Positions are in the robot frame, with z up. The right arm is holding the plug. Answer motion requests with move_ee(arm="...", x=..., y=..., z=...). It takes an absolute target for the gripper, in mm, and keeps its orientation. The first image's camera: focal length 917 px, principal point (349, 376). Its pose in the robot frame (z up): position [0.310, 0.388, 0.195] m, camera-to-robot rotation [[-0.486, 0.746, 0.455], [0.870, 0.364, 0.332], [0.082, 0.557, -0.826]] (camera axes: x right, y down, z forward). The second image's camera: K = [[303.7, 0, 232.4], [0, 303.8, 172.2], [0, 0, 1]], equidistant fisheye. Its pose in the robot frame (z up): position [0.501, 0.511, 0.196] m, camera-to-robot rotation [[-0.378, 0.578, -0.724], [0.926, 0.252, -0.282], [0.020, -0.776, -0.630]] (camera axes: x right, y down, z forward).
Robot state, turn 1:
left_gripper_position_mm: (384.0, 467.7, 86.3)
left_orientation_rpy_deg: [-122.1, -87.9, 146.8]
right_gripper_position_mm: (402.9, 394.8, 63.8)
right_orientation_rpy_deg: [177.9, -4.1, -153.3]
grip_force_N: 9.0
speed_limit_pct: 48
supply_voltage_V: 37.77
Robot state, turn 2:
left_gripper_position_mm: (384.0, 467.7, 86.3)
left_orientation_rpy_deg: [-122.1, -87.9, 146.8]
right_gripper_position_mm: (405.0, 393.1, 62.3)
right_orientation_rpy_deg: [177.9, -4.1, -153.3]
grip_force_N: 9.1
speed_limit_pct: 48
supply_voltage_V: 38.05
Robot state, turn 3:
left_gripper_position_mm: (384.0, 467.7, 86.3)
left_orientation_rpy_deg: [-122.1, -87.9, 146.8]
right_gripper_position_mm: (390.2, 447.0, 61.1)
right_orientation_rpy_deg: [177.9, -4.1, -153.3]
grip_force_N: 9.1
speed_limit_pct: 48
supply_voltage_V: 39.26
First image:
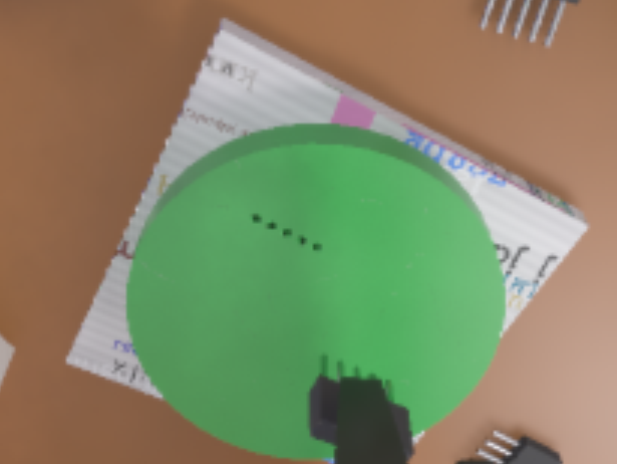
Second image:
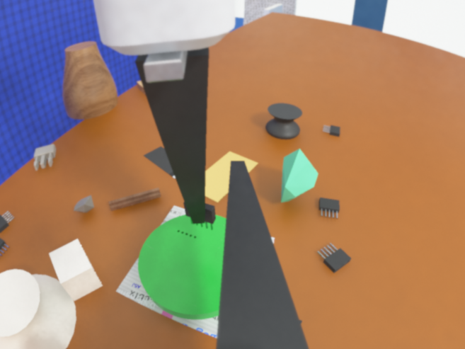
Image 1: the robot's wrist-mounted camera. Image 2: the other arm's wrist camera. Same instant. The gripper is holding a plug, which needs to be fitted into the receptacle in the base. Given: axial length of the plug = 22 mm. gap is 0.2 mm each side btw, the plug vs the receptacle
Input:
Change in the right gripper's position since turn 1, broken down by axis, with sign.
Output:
(-12.7, 52.2, -2.7)
